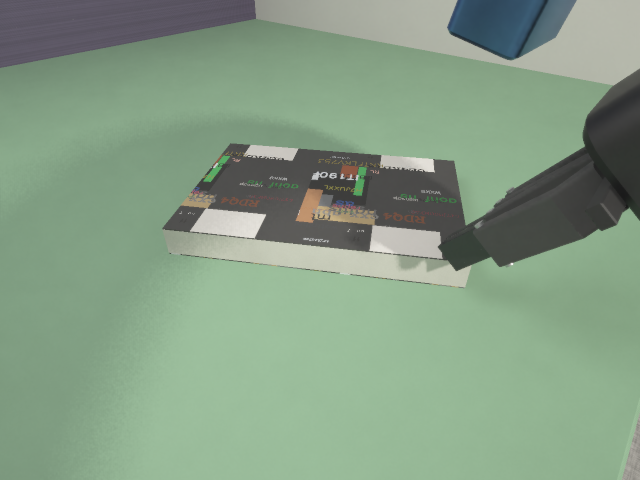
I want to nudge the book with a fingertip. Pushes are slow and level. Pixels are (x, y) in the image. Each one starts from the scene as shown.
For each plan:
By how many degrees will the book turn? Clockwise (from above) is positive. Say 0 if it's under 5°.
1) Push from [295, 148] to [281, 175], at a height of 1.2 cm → -17
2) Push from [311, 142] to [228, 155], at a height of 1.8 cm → -14
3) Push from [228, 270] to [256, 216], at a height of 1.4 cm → 16
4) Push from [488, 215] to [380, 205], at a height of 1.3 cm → 0
